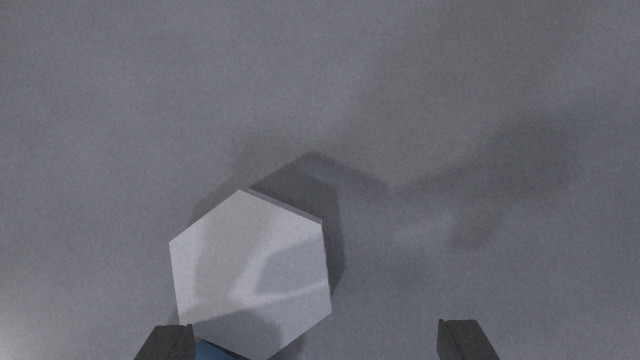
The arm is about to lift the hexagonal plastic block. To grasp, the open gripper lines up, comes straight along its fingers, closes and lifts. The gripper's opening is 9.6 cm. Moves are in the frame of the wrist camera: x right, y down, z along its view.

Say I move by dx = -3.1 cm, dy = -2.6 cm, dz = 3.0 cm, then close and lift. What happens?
It's held firmly, and lifts cleanly.

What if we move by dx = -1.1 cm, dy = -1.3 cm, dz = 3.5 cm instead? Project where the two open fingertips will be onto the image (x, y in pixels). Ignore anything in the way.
(196, 282) and (391, 278)

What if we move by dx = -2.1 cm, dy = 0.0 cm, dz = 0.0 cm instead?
(141, 338) and (383, 334)

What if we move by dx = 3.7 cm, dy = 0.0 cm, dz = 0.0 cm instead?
(287, 340) and (530, 335)

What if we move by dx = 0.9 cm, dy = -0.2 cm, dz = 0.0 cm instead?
(217, 332) and (460, 328)

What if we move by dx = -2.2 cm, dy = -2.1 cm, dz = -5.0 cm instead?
(43, 342) and (413, 336)
